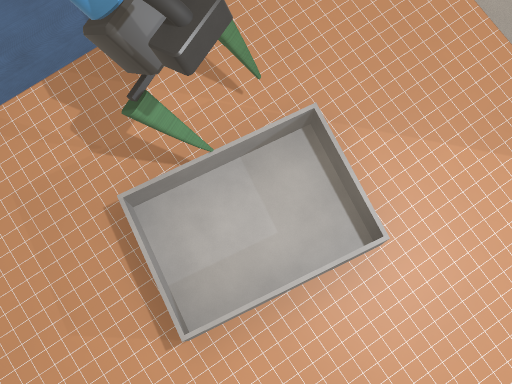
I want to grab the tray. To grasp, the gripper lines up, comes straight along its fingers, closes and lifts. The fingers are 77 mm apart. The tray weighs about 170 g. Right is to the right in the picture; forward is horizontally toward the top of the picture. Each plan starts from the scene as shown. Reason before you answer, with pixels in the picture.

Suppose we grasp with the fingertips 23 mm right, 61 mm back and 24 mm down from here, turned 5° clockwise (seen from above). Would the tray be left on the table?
Open fingertips: (237, 220) and (287, 153)
Their height above the table: 24 mm
Way in: a finger hits the tray at (268, 129).
Answer: Yes

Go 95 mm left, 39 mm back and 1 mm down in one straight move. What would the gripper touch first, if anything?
Path of the gripper's tip: (236, 113) to (127, 156)
Height above the table: 48 mm to 47 mm
Nothing is in the way.
Answer: Nothing

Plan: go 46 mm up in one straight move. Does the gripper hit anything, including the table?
Path of the gripper's tip: (236, 113) to (233, 94)
Height above the table: 48 mm to 94 mm
Nothing is in the way.
Answer: No.
